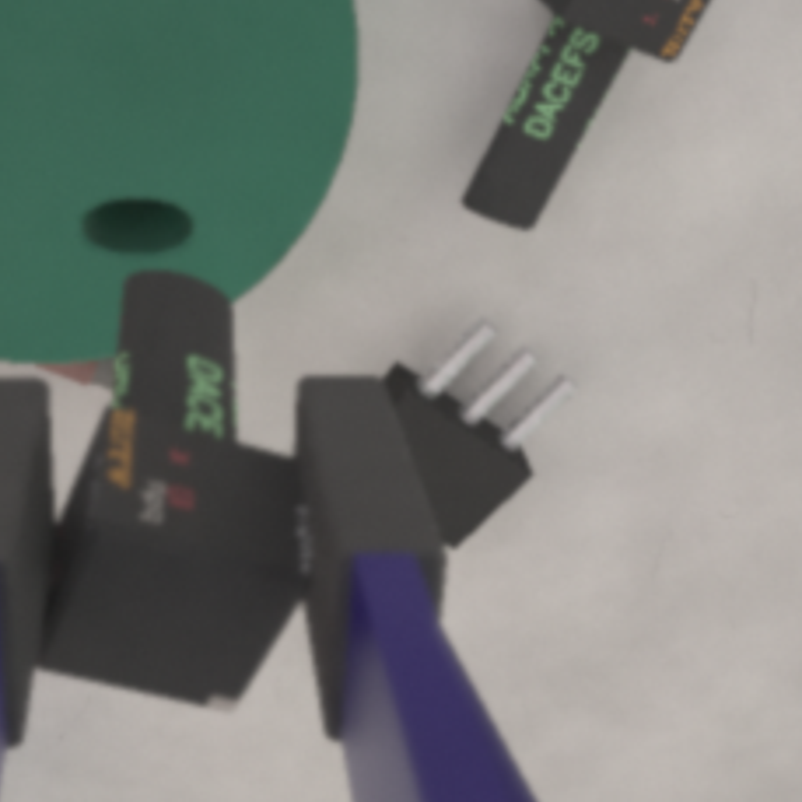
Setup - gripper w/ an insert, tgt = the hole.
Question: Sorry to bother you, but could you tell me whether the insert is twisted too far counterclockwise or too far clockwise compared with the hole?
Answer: Clockwise
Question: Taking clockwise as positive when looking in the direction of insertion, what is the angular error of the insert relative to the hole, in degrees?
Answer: 20°
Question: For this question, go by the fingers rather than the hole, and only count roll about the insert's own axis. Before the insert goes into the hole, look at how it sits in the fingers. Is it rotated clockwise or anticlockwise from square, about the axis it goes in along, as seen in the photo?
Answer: It's rotated clockwise from square.
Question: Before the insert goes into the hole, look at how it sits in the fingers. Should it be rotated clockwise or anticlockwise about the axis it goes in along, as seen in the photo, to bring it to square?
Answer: It should be rotated anticlockwise.
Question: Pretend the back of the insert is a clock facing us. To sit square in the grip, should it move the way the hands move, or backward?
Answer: It should move backward, 20°.
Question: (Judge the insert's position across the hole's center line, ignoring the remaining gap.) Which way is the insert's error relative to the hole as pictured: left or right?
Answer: Right
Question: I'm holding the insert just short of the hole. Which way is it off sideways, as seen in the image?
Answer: Right.
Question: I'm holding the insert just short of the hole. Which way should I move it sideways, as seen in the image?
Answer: Left.
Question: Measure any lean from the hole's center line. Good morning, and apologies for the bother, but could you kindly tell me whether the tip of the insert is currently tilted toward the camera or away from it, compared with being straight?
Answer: Toward
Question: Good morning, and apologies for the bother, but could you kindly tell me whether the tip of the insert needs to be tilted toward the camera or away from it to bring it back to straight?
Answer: Away
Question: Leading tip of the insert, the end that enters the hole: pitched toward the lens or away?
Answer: Toward the lens
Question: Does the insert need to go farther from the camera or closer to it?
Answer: Farther from the camera, by 3.0 mm.
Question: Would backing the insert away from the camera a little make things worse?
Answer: No
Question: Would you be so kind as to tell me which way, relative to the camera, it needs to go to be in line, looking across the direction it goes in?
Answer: Away from the camera
